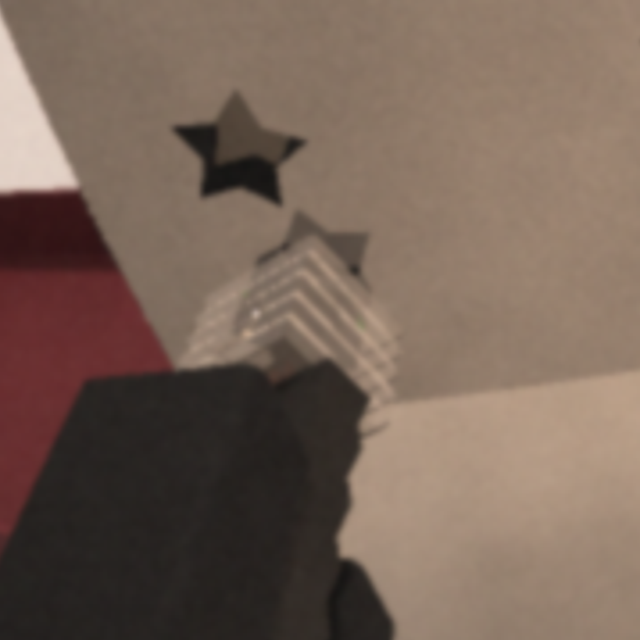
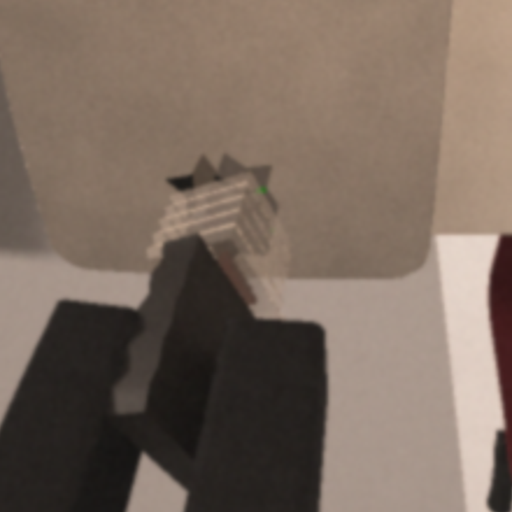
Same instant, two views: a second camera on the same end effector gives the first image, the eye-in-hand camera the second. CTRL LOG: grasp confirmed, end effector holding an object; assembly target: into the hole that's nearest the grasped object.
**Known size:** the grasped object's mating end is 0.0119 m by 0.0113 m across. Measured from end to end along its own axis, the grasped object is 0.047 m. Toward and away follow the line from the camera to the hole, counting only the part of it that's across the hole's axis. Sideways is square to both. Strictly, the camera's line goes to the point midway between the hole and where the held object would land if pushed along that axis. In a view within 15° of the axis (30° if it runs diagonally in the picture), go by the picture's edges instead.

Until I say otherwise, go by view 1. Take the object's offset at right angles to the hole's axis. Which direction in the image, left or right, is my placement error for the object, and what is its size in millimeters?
Right, 11.3 mm

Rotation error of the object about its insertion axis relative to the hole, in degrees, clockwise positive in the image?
-22

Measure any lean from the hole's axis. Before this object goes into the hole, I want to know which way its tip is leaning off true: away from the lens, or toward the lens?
Away from the lens

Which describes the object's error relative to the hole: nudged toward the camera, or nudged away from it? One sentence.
It's nudged away from the camera.

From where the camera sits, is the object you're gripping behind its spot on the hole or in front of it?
Behind

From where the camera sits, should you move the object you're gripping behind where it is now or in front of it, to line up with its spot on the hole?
In front
